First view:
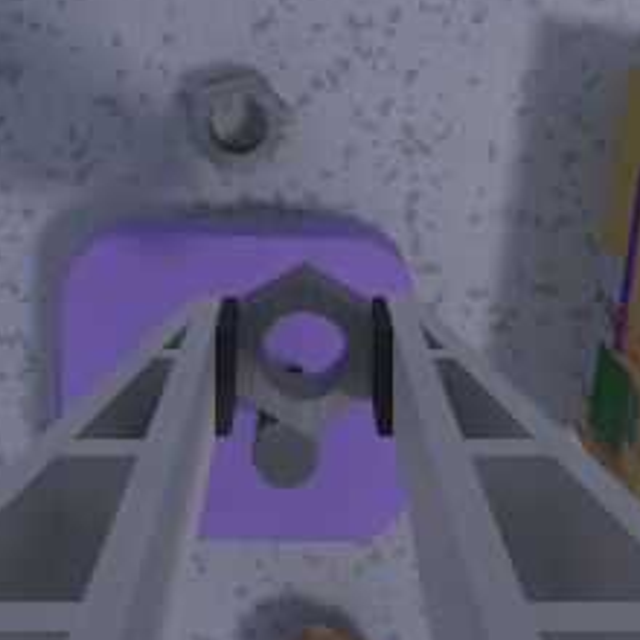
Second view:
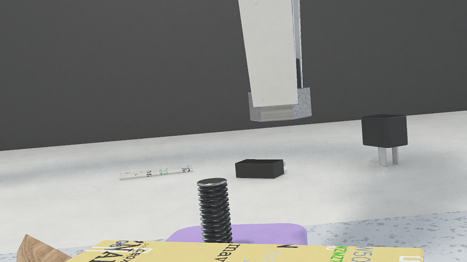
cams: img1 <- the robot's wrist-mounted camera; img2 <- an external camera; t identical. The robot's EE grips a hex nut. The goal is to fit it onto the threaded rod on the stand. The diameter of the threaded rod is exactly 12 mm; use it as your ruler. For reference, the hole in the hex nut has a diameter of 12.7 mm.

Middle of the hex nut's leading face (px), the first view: x=304, y=333
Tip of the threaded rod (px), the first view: x=285, y=456
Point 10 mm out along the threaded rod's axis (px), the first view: x=283, y=483
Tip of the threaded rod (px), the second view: x=211, y=180
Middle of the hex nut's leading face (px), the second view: x=280, y=118
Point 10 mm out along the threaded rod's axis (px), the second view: x=209, y=154
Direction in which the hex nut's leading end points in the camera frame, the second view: [0.09, 0.99, 0.10]
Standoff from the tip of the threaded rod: 22.2 mm
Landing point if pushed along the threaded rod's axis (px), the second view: x=285, y=178
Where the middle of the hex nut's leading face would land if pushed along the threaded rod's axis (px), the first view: x=304, y=292
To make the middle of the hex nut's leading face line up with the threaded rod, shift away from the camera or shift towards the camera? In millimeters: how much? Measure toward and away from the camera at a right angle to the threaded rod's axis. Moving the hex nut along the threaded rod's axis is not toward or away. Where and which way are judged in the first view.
Away, 28.5 mm
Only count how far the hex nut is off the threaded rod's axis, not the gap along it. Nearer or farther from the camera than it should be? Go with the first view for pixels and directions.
nearer
